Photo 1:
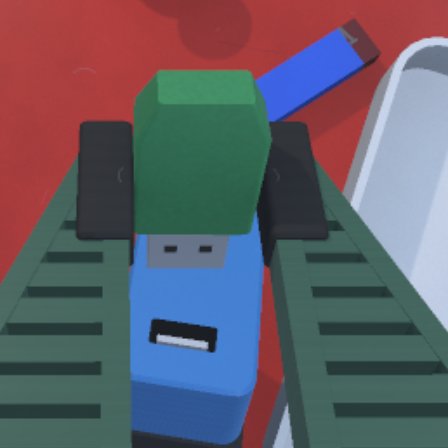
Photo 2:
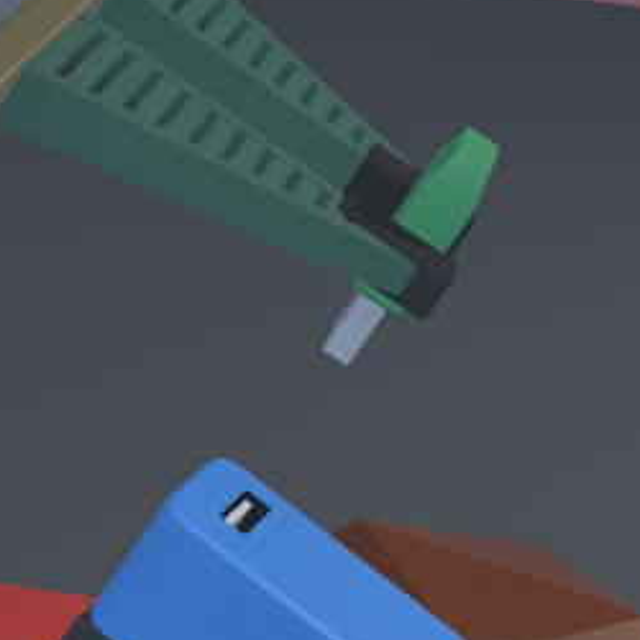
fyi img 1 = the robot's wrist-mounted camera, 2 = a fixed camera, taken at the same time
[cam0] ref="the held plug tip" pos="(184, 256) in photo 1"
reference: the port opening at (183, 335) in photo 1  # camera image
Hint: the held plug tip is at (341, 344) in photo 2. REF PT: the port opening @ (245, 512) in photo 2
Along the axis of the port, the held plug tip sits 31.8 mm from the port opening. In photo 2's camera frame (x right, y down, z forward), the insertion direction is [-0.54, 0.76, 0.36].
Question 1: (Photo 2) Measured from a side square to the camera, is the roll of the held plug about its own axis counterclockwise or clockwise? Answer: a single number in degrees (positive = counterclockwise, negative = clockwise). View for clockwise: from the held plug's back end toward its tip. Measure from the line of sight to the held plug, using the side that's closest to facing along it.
4
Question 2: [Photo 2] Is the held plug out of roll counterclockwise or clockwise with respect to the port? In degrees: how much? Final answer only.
counterclockwise, 10 deg
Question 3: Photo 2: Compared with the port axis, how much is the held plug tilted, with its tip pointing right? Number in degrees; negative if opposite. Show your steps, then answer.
Tip at (341, 344)
30 mm back along its center line: (448, 192)
If it were straight, that would be at (448, 192)
The difference has a component of 0.0 px right
At about 6.75 px/mm, that's 0.0 / 6.75 = 0.0 mm
Its back end leans asin(0.0 / 30) = 0° that way
Answer: 0
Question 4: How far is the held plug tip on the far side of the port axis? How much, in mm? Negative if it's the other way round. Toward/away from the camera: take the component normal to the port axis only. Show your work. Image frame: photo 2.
Photo 2: tip at (341, 344), port at (245, 512)
Photo 1: tip at (184, 256), port at (183, 335)
Let g be the gap along the axis, d the offset away from photo 2's camera, and s the offset to the right in photo 2
s ≈ -2.9 mm
In photo 2 it looks 29.1 mm out along the axis: 0.89 g + 0.46 d = 29.1
In photo 1 it looks -1.5 mm across the axis (right is positive): -0.99 d - 0.1 s = -1.5
Solving: g = 31.8 mm, d = 1.8 mm
Answer: 1.8
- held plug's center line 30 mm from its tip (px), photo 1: (200, 131)
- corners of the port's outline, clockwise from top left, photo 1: (151, 317), (217, 327), (215, 353), (148, 342)
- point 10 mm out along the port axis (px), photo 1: (186, 309)
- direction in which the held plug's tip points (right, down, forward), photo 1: [-0.02, 0.65, 0.76]
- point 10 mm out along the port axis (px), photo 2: (279, 465)
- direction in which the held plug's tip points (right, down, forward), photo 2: [-0.54, 0.76, 0.36]
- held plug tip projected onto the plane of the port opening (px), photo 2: (233, 496)
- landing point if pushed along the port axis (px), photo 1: (173, 348)
